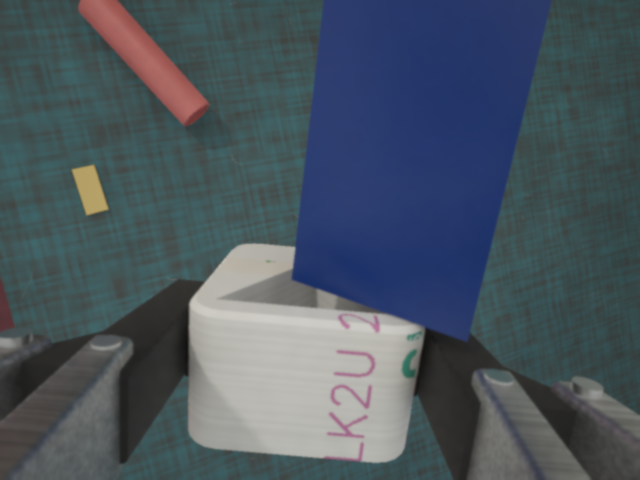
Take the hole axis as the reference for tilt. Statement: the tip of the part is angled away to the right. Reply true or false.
false
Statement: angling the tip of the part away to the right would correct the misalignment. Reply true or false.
true
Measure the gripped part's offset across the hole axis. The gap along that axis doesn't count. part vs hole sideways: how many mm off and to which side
18.7 mm, right
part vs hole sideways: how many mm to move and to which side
18.7 mm, left
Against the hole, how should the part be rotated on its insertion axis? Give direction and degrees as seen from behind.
Anticlockwise 31°
